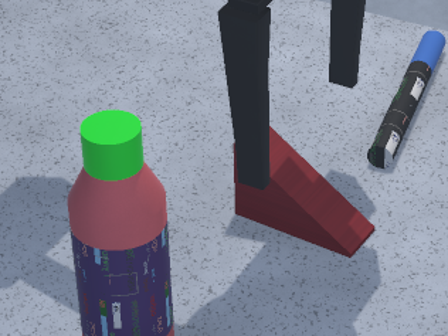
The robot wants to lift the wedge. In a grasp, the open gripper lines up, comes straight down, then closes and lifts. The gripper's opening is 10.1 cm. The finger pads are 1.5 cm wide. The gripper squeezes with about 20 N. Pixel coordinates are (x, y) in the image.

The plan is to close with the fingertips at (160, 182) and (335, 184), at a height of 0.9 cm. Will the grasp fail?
Yes
